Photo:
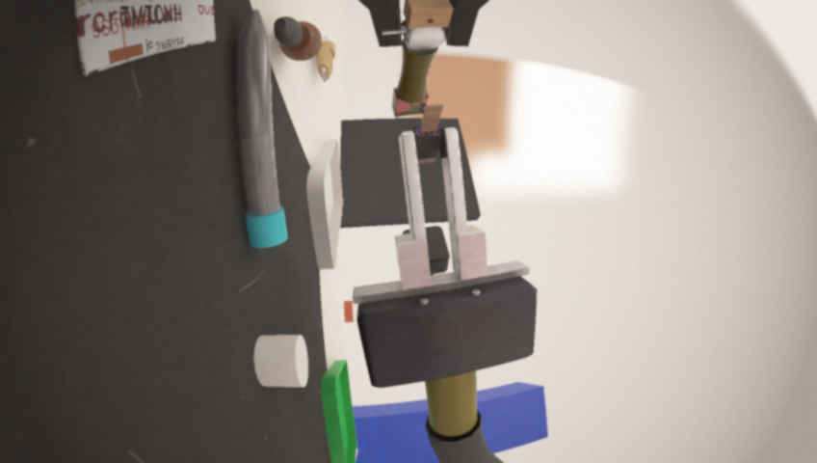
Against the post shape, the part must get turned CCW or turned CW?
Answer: CW
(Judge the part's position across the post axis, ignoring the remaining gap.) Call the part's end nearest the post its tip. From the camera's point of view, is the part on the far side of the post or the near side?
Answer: The near side
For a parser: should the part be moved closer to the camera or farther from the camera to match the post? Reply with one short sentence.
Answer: It should be moved farther from the camera.
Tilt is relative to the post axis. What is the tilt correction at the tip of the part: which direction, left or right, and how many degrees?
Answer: Right, 2°
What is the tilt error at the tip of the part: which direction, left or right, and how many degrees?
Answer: Left, 2°
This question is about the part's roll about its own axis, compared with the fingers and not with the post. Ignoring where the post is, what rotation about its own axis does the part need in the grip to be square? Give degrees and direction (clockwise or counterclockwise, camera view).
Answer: 13° clockwise
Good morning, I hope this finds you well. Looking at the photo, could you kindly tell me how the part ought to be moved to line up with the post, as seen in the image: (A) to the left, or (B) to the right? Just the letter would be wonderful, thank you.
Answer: B
